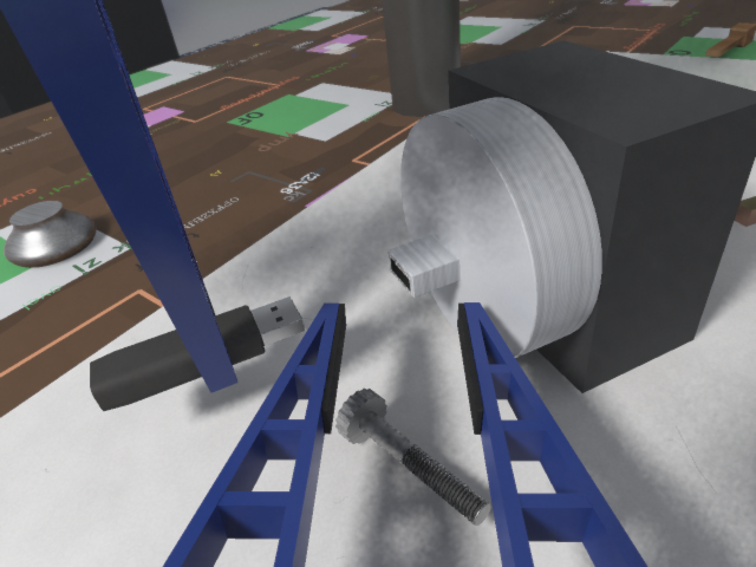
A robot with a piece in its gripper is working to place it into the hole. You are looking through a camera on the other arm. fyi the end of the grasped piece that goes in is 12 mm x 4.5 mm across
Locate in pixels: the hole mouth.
[400, 273]

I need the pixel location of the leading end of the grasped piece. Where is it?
[297, 313]

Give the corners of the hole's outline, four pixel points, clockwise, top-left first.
[390, 256], [409, 277], [410, 291], [391, 269]

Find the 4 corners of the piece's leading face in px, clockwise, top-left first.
[290, 295], [302, 318], [305, 331], [293, 307]

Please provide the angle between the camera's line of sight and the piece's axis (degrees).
84

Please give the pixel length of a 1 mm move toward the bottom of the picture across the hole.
3.5

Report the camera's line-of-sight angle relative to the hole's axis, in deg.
72

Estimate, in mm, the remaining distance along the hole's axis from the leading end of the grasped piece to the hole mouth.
30.4 mm

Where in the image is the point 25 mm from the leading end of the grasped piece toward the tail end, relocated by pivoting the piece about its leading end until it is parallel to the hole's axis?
[210, 345]

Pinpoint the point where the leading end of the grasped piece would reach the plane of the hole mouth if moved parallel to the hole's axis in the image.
[394, 277]

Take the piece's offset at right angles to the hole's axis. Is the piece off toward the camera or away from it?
away

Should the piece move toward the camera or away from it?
toward

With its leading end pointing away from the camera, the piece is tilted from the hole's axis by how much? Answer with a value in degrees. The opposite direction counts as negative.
0

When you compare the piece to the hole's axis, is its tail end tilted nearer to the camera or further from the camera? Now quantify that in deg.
0°
